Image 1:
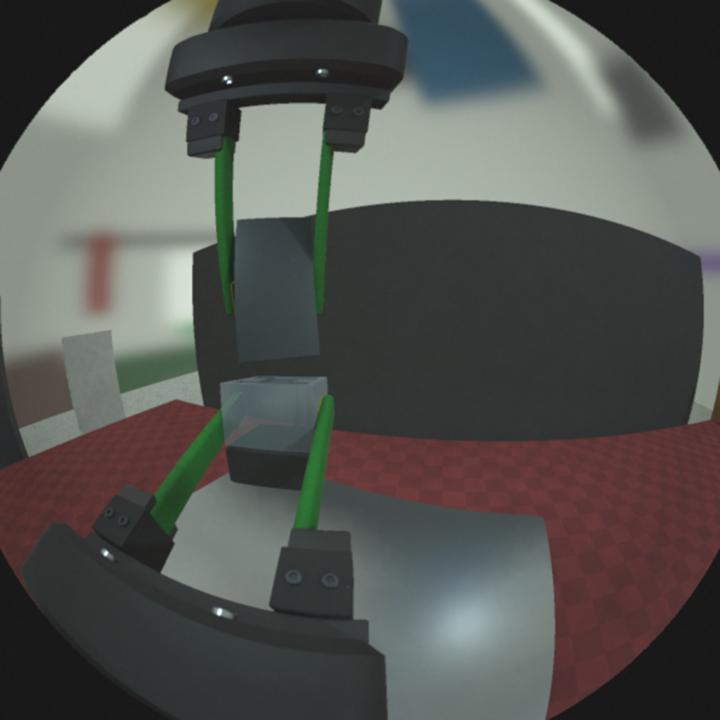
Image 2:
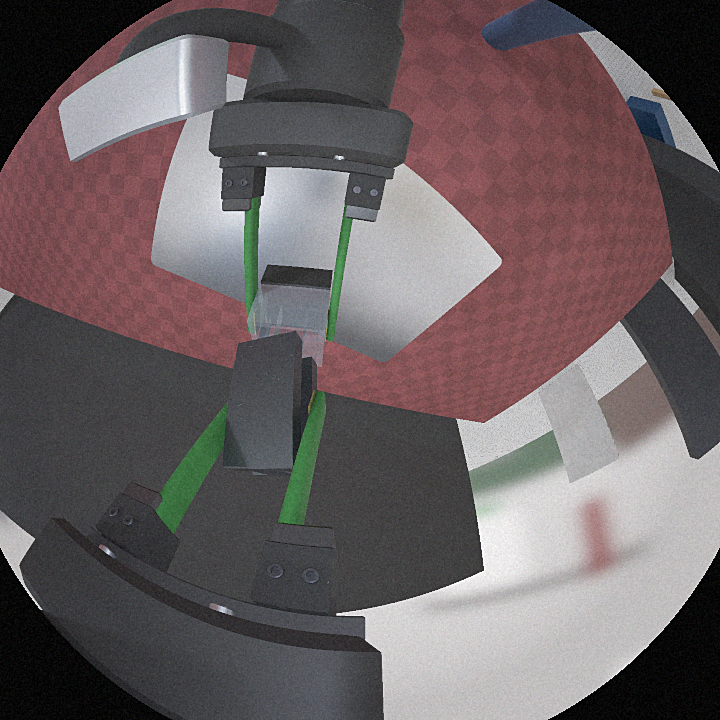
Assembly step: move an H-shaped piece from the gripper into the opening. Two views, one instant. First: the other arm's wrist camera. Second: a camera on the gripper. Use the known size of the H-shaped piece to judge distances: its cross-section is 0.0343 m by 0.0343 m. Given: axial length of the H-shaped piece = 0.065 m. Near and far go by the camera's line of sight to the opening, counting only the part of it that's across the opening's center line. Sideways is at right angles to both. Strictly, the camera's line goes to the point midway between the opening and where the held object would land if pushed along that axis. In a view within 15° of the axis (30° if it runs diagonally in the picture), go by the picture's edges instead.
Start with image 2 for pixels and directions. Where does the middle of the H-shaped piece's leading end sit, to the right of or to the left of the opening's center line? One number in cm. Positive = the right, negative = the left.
-0.43
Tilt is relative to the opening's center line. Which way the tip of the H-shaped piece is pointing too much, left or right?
It points too much to the left.
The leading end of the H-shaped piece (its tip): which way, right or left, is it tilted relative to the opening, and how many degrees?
Left, 5°
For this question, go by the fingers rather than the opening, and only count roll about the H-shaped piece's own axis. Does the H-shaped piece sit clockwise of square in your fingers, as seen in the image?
No
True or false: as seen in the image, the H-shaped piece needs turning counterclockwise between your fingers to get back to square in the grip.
False
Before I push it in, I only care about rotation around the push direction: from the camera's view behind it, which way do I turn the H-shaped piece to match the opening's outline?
Clockwise
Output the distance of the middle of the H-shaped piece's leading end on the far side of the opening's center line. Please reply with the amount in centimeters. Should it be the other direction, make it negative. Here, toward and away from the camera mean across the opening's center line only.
-0.81
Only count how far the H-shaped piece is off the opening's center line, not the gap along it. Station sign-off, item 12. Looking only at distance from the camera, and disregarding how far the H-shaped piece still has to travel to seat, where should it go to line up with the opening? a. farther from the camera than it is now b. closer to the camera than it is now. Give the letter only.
a
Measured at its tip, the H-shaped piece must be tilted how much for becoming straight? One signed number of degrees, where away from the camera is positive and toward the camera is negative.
-3°
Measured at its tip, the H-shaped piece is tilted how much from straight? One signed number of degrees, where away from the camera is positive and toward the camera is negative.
+3°
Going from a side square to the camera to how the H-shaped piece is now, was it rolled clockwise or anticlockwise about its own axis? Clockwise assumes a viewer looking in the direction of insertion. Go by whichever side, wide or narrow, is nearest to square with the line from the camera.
anticlockwise
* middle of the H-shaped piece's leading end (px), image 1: [278, 359]
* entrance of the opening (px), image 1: [279, 380]
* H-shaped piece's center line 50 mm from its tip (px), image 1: [272, 260]
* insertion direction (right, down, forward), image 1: [0.00, 1.00, 0.01]
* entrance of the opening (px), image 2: [287, 346]
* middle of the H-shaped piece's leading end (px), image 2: [279, 353]
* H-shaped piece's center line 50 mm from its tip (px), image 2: [274, 441]
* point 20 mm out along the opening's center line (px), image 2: [282, 375]
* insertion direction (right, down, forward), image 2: [0.01, -0.87, 0.50]
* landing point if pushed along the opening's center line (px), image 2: [282, 338]
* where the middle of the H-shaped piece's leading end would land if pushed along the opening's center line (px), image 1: [279, 381]
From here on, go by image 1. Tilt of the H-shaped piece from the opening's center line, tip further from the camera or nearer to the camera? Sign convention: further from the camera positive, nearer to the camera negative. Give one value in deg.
0
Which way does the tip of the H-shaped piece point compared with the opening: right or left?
Right
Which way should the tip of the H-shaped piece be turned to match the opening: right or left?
Left
